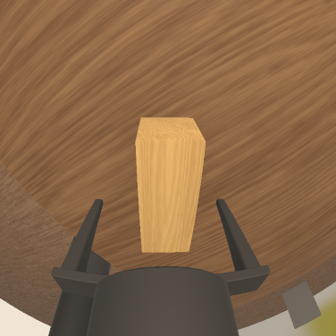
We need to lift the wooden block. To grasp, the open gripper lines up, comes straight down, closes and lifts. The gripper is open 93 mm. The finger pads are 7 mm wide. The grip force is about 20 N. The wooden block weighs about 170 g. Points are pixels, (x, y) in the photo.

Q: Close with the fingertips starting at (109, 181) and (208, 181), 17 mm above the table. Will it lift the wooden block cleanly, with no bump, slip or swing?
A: Yes
